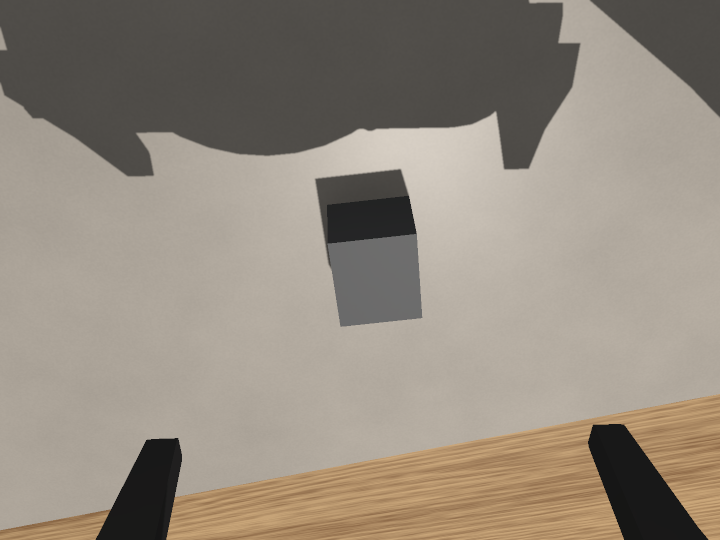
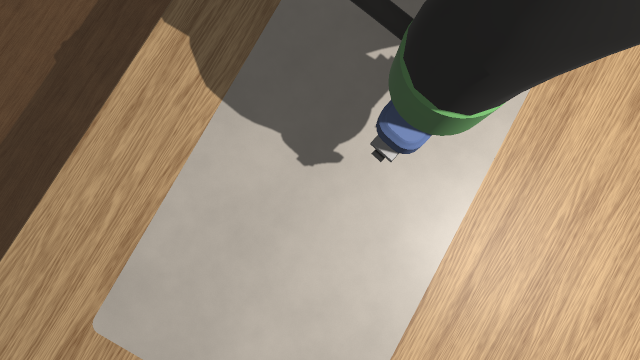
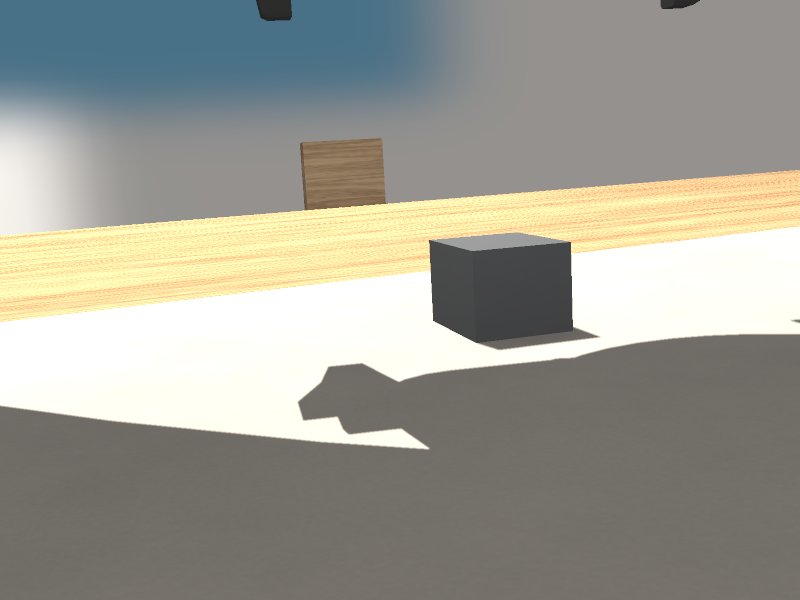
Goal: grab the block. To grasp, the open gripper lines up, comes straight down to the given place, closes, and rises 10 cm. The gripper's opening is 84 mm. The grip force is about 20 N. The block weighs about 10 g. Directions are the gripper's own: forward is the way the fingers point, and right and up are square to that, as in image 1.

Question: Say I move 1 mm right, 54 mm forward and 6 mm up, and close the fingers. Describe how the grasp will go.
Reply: It's held firmly, and lifts cleanly.
